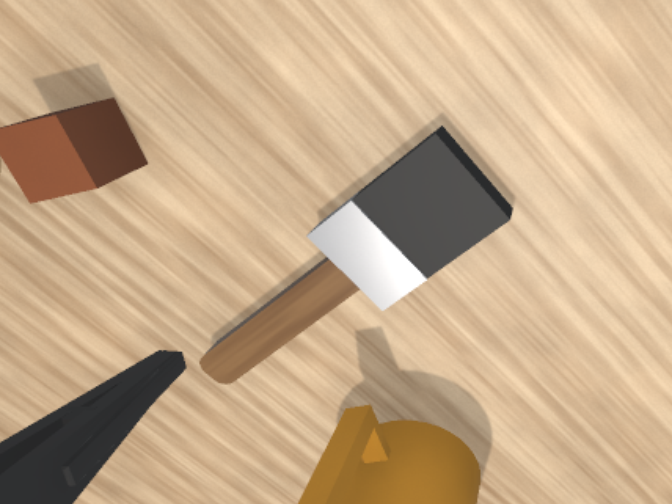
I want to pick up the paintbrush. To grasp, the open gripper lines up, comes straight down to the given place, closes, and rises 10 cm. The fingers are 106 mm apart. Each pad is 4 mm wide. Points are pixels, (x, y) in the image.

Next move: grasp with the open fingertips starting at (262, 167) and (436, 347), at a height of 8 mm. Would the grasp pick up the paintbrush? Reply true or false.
true
